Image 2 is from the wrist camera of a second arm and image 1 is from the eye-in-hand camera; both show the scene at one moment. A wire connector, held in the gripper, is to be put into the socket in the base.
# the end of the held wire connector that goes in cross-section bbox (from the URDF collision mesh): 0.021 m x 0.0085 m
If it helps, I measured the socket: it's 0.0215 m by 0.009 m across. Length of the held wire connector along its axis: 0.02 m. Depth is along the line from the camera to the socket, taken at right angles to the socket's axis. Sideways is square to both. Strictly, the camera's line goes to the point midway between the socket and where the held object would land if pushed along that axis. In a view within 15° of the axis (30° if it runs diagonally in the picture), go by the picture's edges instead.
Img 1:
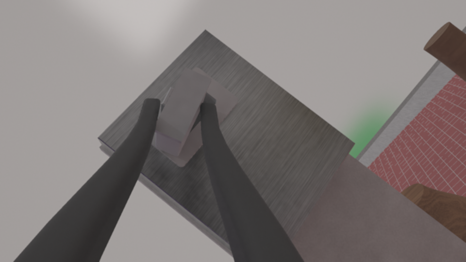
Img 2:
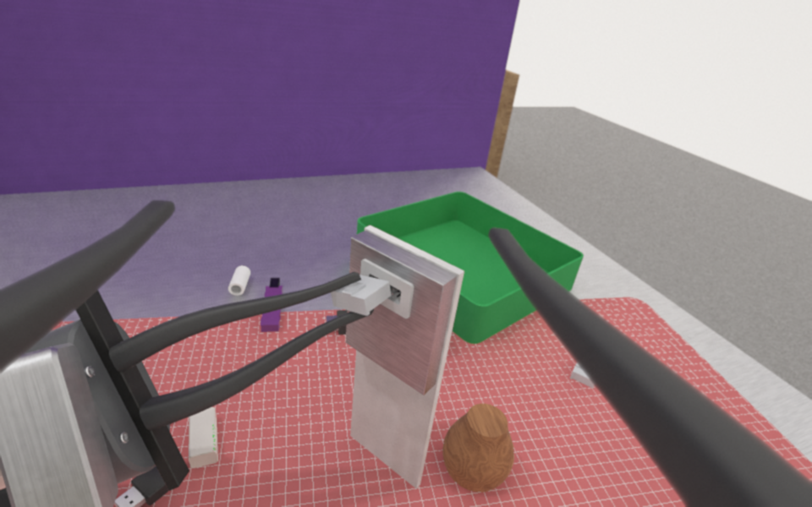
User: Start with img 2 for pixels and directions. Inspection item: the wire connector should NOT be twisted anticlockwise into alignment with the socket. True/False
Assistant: True
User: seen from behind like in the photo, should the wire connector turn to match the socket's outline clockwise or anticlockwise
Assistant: clockwise
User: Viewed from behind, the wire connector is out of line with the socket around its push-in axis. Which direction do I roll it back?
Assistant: Clockwise
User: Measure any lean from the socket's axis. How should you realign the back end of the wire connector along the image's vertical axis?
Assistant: Tilt it up
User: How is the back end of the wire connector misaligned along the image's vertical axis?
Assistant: Tilted down
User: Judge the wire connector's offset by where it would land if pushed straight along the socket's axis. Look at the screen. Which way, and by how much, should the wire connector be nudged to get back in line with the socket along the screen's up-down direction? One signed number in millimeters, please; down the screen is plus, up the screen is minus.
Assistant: +4.4 mm
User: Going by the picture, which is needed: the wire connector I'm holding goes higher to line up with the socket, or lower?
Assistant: lower
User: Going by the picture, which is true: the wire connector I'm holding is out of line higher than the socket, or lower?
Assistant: higher
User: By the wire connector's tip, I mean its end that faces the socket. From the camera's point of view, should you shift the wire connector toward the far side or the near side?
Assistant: The near side
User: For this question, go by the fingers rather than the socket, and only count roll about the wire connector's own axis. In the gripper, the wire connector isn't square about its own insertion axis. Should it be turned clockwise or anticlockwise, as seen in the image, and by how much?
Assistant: anticlockwise, 21°
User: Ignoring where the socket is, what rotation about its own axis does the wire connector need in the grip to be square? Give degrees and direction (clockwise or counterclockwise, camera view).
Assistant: 21° counterclockwise
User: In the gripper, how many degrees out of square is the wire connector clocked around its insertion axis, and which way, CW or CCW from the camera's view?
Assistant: 21° CW
